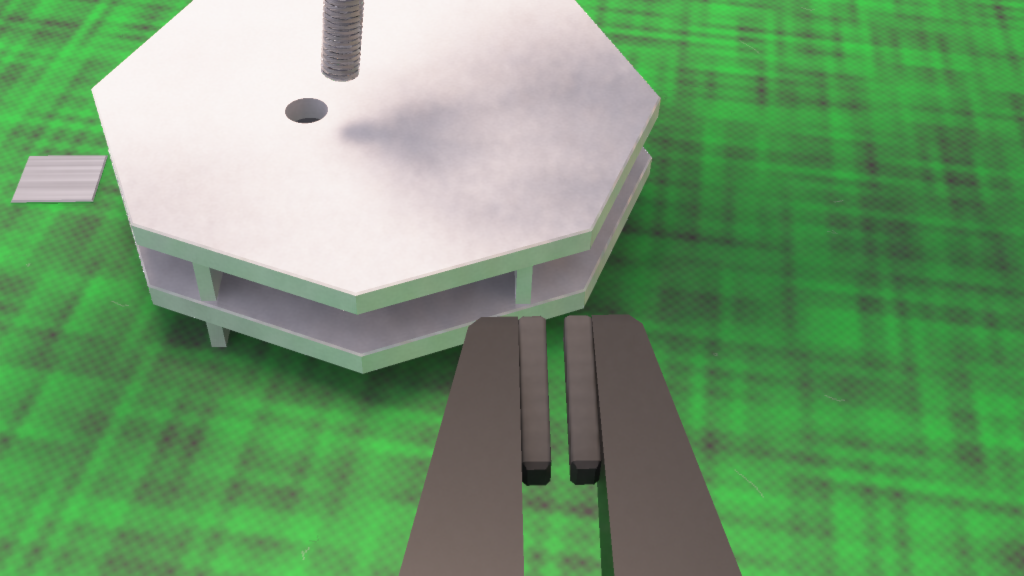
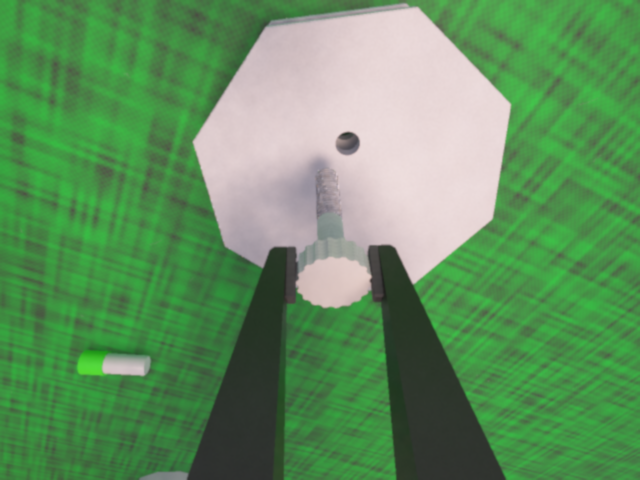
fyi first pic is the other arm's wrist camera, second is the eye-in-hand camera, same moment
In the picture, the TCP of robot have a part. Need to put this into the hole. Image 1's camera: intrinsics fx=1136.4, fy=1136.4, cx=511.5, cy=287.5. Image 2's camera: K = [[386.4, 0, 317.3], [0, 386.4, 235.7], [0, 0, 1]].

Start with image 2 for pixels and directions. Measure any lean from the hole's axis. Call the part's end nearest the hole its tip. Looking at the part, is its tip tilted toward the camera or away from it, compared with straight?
toward
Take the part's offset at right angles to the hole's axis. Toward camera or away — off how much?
5.4 mm away from the camera.
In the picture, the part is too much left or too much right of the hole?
Too much left
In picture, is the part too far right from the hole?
No
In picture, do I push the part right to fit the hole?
Yes
